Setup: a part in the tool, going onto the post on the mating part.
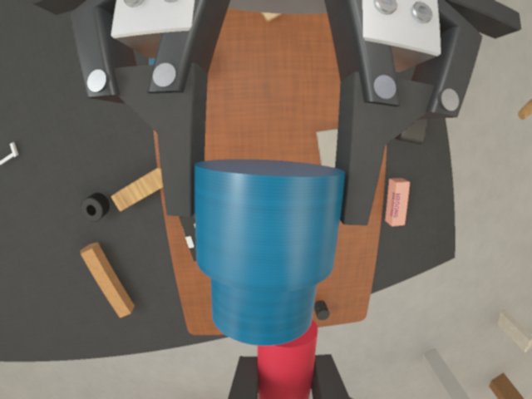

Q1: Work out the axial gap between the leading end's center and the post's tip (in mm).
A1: 6.9 mm
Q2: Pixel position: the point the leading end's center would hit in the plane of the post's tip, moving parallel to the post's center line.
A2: (262, 336)
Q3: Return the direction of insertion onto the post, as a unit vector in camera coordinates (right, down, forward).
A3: [0.00, 0.98, 0.21]
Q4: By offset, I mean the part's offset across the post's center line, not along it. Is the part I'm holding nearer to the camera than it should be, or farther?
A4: It's nearer than it should be.
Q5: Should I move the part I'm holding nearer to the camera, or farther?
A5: I should move it farther.
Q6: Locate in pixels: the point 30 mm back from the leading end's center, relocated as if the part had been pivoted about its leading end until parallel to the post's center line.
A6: (261, 194)
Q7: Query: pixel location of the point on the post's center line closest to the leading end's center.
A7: (288, 307)
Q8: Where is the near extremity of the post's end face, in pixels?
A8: (288, 347)
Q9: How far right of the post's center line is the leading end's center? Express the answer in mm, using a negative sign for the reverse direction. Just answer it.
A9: -6.6
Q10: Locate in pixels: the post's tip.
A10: (287, 328)
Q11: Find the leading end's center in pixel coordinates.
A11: (262, 314)
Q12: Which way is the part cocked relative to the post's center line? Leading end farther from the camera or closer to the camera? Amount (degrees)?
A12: farther, 0.1°
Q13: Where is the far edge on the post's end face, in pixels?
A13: (286, 311)
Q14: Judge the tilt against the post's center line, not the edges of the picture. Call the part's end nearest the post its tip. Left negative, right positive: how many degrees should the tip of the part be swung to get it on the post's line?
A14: 2.9°
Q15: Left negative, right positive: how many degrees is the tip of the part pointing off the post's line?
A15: -2.9°
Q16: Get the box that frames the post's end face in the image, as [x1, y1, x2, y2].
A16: [257, 311, 318, 347]
